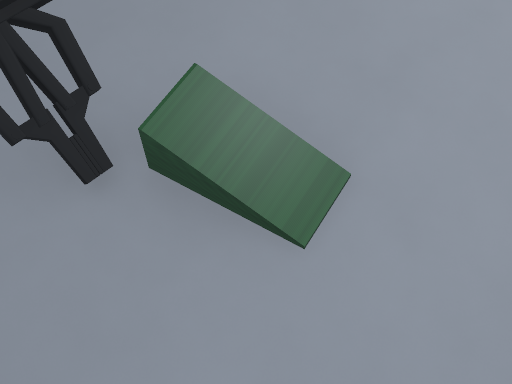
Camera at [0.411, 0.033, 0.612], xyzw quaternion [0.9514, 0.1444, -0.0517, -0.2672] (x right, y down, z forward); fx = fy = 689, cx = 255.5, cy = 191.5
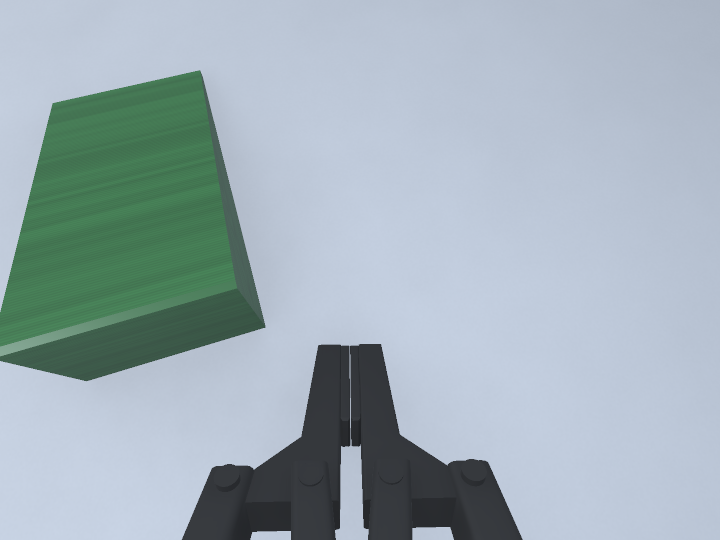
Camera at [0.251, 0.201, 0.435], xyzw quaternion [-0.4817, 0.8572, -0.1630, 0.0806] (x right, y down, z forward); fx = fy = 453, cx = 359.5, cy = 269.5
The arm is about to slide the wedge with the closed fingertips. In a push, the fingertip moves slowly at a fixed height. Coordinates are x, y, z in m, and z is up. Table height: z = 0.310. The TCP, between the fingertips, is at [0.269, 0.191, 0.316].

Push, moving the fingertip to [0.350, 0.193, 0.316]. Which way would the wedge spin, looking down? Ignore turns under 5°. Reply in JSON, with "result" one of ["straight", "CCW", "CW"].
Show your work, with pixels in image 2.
The push goes from [349, 358] to [209, 140].
In image 2, it goes mostly up.
The center of mass is at [142, 228]. Projected to the push's height, it's at [151, 237].
The push's line passes right of the center of mass.
Pushing up, right of the center of mass, turns it counterclockwise.
Answer: {"result": "CCW"}
